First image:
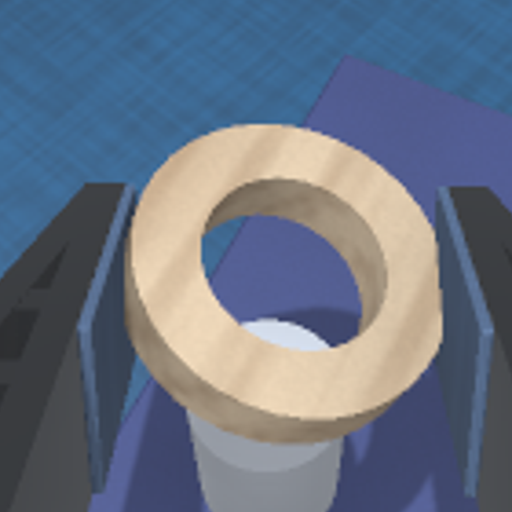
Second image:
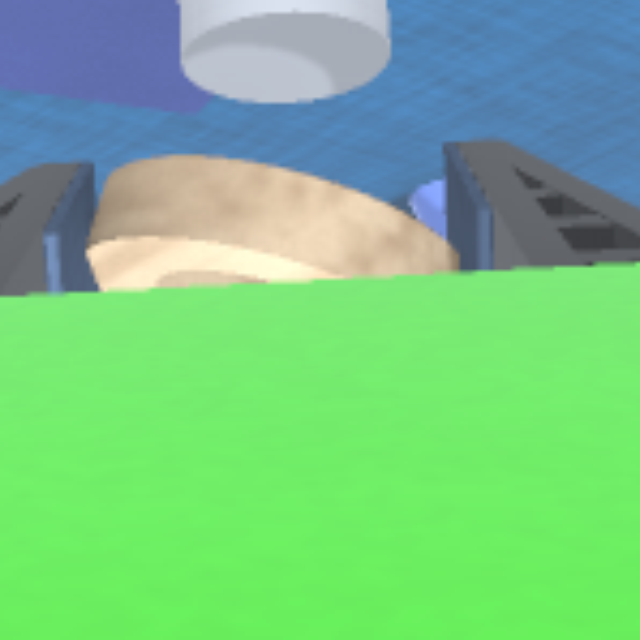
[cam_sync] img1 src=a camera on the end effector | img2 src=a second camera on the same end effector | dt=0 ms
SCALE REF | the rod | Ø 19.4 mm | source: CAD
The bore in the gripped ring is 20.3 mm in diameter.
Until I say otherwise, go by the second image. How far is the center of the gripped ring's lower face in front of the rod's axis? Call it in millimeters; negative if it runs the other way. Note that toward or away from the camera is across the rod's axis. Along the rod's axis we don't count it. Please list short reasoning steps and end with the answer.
The second image: leading end at (285, 235), rod at (285, 59)
The first image: leading end at (274, 294), rod at (266, 393)
Let g be the gap along the axis, d the offset away from the second image's camera, and s the offset to the right in the second image
s ≈ -0.9 mm
In the second image it looks 16.1 mm out along the axis: 0.9 g + 0.43 d = 16.1
In the first image it looks 10.6 mm out along the axis: 0.39 g + 0.92 d + 0.04 s = 10.6
Solving: g = 15.5 mm, d = 5.0 mm
=> -5.0
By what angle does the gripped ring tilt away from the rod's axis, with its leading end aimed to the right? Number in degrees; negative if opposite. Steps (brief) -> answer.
Leading end at (285, 235)
10 mm back along its center line: (257, 336)
If it were straight, that would be at (290, 339)
The difference has a component of 32.5 px to the left
At about 11.07 px/mm, that's 32.5 / 11.07 = 2.9 mm
Its back end leans asin(2.9 / 10) = 17° that way, so its leading end points to the right
=> 17
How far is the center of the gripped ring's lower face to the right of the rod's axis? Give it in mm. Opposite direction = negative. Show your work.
Leading end at (285, 235), rod at (285, 59)
Gap along the axis ≈ 15.4 mm
Pushed straight on, it lands at (277, 83)
Its miss has a component of 9.7 px to the left
Scale that way ≈ 10.66 px/mm
Offset = 9.7 / 10.66 = 0.9 mm
=> -0.9
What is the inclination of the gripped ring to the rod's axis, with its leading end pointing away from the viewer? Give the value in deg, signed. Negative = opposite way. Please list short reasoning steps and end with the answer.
If it were straight, the gripped ring would be seen about 70° from end-on
It's seen about 71° from end-on
Its back end leans 71 - 70 = 1° away from the viewer, so its leading end points toward the viewer
=> -1
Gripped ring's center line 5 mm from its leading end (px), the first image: (288, 273)
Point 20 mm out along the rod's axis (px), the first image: (264, 317)
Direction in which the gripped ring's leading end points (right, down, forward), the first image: [-0.29, 0.50, 0.81]
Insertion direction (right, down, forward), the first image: [0.00, 0.53, 0.85]
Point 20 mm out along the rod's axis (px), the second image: (296, 263)
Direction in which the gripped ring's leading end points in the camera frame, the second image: [0.25, -0.91, 0.33]
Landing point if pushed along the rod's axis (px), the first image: (275, 354)
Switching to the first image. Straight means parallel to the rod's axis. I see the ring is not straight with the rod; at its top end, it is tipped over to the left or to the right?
It is tipped to the right.
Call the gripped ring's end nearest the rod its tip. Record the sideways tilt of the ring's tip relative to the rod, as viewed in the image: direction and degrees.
Left, 17°
